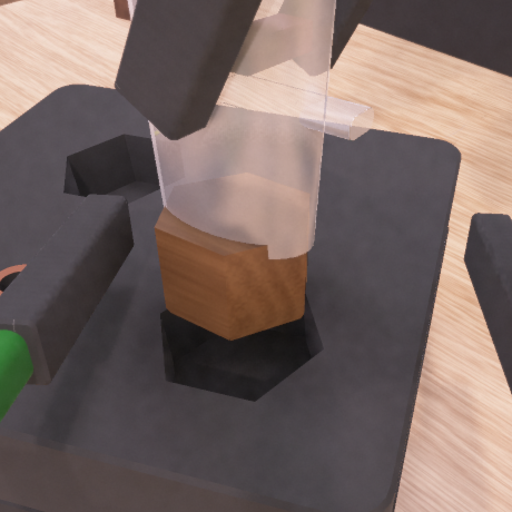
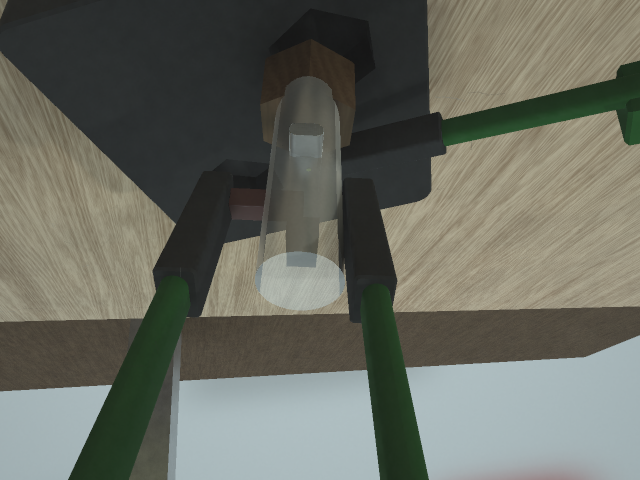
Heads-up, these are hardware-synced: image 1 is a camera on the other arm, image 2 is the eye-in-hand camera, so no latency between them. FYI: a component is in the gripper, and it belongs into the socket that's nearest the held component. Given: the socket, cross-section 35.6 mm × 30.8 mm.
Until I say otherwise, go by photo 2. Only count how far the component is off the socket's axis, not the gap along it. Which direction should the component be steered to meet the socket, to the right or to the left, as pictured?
It should be steered to the right.

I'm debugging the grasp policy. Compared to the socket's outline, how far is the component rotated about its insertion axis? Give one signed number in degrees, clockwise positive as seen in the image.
16°

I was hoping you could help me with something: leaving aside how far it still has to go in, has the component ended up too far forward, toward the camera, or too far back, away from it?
back

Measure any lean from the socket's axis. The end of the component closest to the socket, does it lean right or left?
It leans right.

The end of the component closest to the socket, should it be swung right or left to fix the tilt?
It should be swung left.

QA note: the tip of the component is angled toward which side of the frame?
Right
